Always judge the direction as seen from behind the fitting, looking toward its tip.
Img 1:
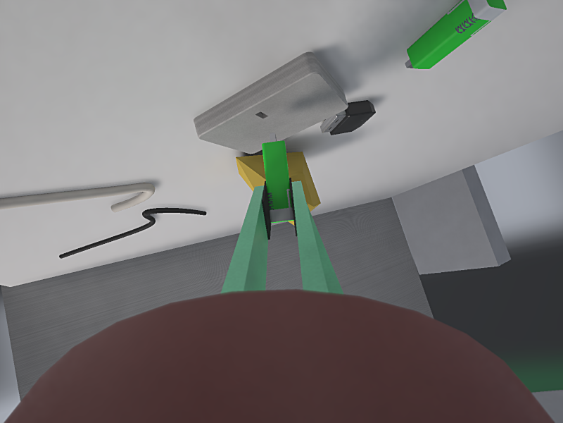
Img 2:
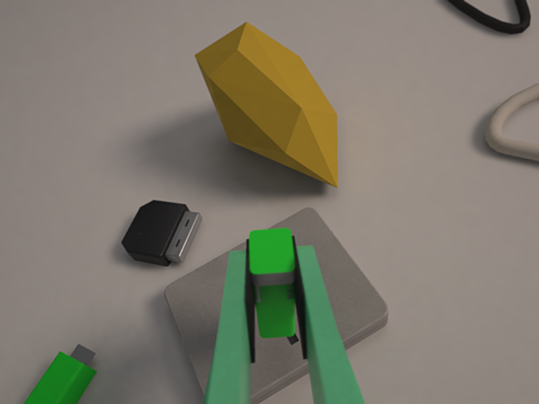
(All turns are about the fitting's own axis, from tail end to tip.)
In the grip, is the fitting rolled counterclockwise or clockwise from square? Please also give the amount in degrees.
0°
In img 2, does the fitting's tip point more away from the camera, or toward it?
away
